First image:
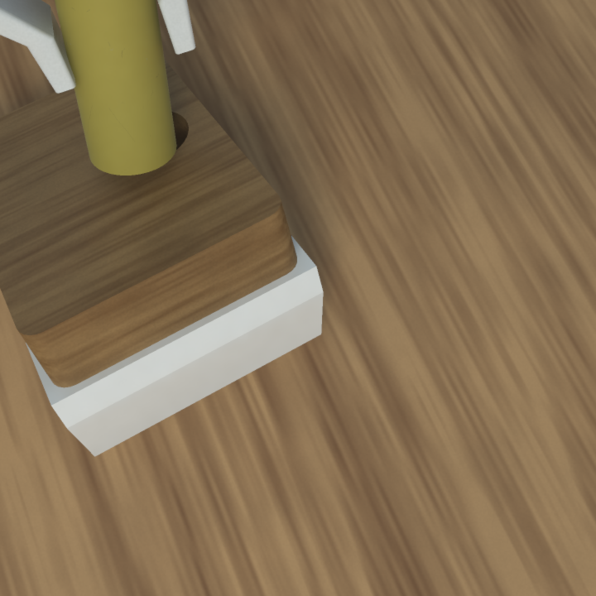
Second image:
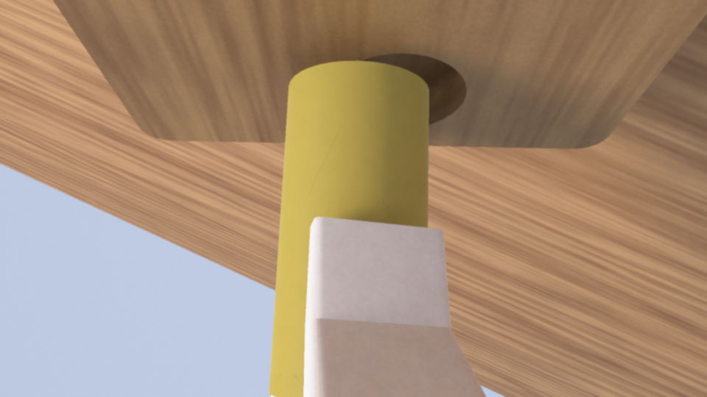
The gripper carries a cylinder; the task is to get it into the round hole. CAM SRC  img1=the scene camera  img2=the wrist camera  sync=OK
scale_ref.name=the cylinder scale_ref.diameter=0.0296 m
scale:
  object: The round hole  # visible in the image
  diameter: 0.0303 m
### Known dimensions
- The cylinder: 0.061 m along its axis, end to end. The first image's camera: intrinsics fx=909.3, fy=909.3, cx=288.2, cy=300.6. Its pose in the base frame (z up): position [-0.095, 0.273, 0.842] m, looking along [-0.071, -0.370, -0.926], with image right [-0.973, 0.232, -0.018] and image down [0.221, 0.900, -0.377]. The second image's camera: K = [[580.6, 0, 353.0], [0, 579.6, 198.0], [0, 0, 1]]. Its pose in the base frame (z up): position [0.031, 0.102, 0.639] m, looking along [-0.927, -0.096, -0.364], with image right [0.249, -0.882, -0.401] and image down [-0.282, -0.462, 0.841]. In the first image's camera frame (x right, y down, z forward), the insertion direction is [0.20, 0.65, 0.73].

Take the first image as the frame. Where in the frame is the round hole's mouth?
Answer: [147, 137]
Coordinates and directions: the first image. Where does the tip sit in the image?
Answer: [133, 149]
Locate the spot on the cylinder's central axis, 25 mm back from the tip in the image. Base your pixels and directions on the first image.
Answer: [121, 84]
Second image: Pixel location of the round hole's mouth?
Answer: [398, 95]
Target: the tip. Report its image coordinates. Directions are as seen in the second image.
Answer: [358, 92]
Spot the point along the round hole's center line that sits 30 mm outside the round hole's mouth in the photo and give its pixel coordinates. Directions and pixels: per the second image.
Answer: [399, 218]
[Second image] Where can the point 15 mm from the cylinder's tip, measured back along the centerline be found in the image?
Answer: [356, 160]
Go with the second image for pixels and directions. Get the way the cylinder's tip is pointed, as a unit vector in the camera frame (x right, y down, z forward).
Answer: [0.04, -0.97, 0.22]
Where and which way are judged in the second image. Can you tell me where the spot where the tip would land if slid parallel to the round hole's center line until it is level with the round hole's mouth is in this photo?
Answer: [359, 75]
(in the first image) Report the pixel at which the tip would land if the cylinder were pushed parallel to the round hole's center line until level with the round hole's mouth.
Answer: [137, 159]
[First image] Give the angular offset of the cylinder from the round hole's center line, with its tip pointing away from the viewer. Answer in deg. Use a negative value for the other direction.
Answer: -0.8
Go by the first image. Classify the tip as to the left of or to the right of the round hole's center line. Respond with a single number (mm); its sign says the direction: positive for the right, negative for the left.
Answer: -6.1
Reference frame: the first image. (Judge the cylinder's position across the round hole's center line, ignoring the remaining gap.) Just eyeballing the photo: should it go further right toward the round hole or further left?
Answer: It should go further right.
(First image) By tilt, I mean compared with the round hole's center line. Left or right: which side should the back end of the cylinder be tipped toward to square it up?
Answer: Left
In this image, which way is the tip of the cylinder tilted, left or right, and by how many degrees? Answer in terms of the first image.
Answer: Left, 10.6 degrees
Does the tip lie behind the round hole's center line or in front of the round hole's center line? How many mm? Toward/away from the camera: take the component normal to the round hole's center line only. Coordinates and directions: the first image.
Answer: 9.8 mm in front
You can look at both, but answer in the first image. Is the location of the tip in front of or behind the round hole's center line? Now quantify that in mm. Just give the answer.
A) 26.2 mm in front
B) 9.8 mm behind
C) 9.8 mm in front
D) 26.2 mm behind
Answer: C
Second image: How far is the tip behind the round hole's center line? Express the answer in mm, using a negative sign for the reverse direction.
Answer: -7.5
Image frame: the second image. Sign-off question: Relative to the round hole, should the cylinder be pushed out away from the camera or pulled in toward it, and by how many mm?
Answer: Out away from the camera, 7.5 mm
